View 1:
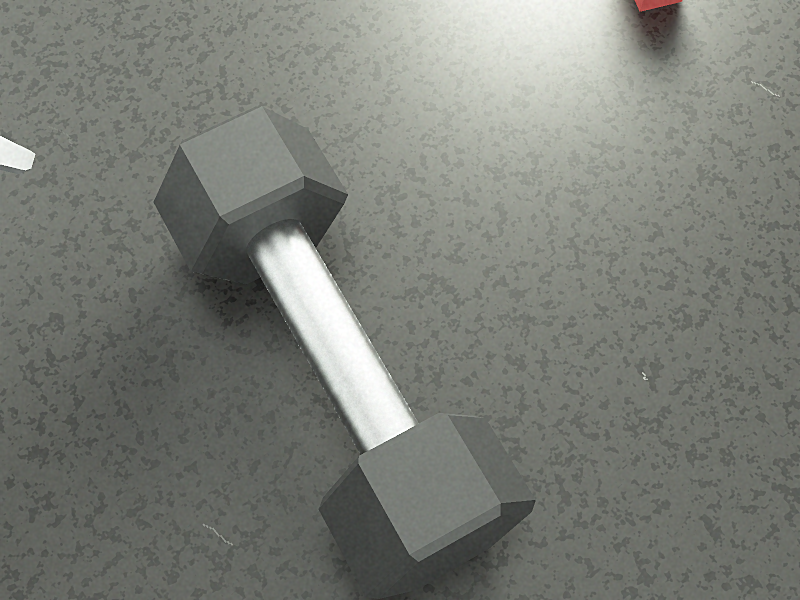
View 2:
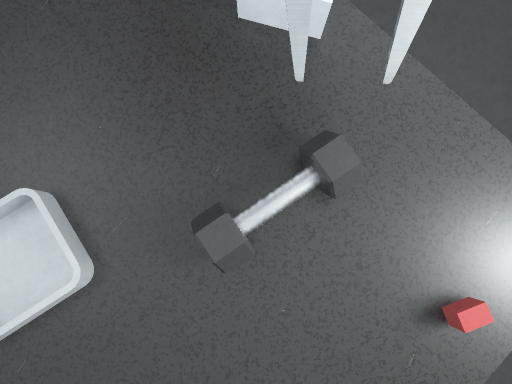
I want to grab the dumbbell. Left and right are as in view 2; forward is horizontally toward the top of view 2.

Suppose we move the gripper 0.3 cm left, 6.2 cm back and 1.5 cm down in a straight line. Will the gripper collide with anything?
No.
